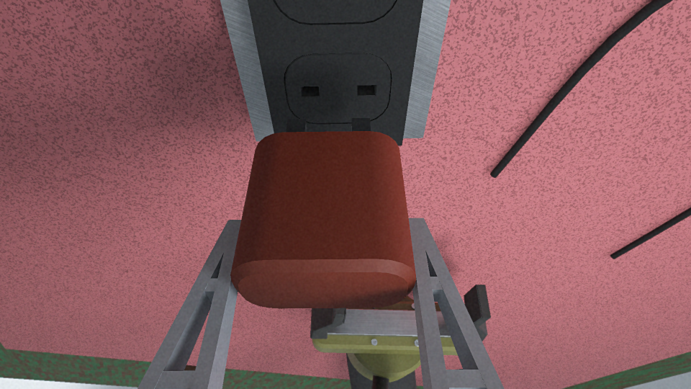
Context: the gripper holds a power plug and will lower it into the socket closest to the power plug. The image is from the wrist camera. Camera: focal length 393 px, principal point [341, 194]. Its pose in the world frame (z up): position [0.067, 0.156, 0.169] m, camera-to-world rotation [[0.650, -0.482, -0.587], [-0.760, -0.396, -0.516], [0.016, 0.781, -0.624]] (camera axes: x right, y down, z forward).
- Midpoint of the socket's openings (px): [338, 91]
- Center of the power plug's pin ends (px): [329, 122]
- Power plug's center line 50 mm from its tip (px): [325, 245]
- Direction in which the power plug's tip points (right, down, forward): [0.00, -0.78, 0.63]
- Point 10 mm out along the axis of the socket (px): [338, 108]
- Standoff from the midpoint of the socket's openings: 21.9 mm
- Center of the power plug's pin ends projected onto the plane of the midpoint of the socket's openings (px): [329, 84]
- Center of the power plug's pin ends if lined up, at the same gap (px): [338, 129]
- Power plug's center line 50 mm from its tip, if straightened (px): [328, 246]
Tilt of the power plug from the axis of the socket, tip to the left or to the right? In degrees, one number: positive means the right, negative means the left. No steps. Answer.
0.9
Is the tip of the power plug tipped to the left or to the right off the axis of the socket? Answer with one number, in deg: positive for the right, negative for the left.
0.9
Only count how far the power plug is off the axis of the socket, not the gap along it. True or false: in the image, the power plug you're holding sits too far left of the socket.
True
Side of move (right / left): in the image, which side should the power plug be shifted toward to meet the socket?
Right
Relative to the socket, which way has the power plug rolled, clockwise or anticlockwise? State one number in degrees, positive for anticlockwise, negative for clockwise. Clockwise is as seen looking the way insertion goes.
0.2
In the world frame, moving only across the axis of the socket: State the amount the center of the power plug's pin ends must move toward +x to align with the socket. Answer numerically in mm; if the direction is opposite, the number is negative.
-0.5
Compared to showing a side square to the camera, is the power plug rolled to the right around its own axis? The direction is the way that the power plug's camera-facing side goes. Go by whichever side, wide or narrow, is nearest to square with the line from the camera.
No
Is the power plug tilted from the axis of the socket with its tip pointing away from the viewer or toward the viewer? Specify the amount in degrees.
Away, 0.5 deg
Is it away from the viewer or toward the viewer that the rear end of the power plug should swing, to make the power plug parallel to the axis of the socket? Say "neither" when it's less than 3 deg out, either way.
neither
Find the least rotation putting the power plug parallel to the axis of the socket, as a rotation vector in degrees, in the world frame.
[1, 0, 0]
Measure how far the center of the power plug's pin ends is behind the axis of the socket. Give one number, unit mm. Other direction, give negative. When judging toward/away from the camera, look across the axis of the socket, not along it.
-3.5
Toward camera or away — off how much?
3.5 mm toward the camera.
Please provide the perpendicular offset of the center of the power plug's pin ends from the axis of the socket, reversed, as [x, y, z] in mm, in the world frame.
[-0.5, -4.9, 0.0]
